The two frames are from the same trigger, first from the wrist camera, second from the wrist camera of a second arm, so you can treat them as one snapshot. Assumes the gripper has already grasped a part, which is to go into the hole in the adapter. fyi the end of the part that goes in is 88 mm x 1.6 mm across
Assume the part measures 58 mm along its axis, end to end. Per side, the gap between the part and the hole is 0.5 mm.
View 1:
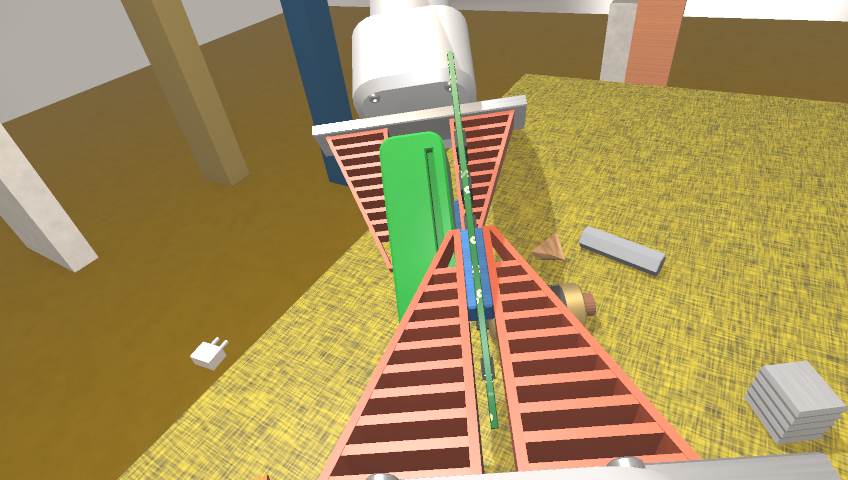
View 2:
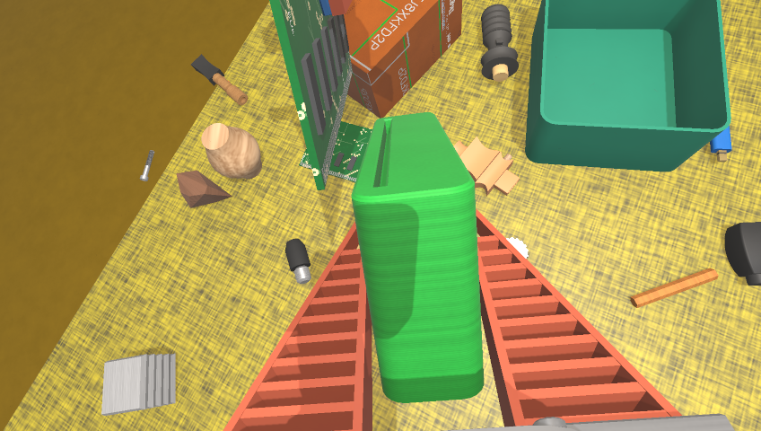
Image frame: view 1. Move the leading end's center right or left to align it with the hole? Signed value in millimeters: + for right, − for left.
-11.8

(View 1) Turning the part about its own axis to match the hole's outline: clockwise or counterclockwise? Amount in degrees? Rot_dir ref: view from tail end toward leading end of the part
0°

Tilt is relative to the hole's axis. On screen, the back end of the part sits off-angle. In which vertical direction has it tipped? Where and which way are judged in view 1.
Up

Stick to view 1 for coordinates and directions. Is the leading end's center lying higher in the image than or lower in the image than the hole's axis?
Higher

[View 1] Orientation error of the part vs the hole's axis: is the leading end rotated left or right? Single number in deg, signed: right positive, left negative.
2

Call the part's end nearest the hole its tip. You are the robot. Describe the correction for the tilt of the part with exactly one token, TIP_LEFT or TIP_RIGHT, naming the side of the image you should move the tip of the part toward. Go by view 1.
TIP_LEFT
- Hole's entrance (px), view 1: [442, 268]
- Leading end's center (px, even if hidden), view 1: [475, 264]
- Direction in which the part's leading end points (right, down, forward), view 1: [0.13, 0.22, 0.97]
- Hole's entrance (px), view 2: [384, 141]
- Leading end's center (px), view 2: [340, 113]
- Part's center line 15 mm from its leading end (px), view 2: [330, 61]
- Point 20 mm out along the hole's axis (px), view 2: [376, 71]
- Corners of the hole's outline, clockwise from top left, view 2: [384, 119], [391, 119], [385, 183], [372, 184]
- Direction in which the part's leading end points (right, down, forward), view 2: [0.13, 0.82, 0.56]
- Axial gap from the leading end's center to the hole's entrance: 9.8 mm
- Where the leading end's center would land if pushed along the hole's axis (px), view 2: [345, 146]
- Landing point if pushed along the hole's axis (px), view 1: [475, 263]

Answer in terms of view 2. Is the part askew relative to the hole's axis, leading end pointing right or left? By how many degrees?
1° right

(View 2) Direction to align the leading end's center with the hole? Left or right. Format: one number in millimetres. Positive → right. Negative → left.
12.0

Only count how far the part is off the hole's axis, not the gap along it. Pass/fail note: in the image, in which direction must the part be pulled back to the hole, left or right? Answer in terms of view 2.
Right
